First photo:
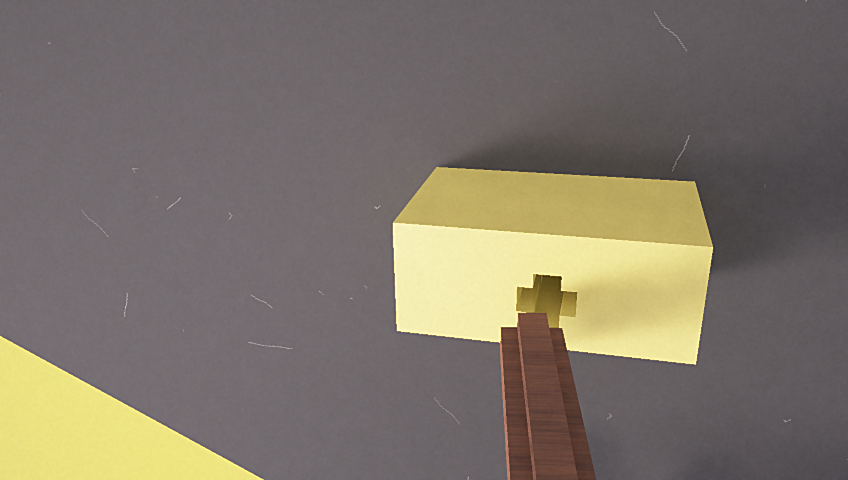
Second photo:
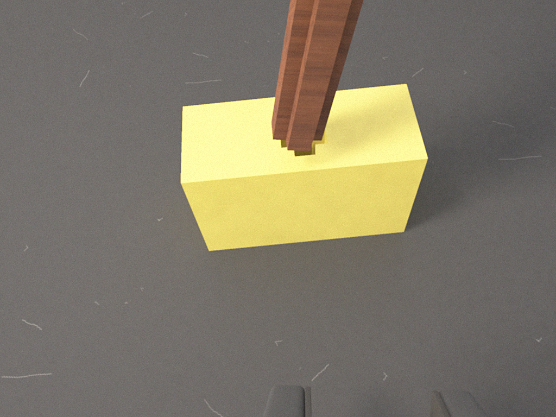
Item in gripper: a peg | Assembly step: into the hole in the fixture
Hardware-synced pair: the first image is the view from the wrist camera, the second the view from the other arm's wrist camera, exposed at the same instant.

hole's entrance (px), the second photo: (303, 137)
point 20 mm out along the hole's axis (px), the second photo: (302, 102)
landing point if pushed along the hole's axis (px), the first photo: (534, 320)
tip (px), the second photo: (295, 133)
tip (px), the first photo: (530, 337)
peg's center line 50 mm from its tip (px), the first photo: (545, 443)
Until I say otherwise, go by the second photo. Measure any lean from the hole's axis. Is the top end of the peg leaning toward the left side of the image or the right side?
Right side
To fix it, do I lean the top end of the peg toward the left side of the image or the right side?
Left side
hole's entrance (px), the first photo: (546, 301)
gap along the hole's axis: 11 mm
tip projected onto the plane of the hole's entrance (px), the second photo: (296, 151)
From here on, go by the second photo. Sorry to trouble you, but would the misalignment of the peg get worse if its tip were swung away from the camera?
No
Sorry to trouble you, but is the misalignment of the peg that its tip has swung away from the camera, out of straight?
No
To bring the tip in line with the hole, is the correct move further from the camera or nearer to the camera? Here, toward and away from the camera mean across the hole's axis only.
further
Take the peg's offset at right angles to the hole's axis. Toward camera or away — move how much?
7 mm away from the camera.
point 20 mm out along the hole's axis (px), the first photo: (539, 334)
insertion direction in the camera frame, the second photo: [0.06, 0.51, 0.86]
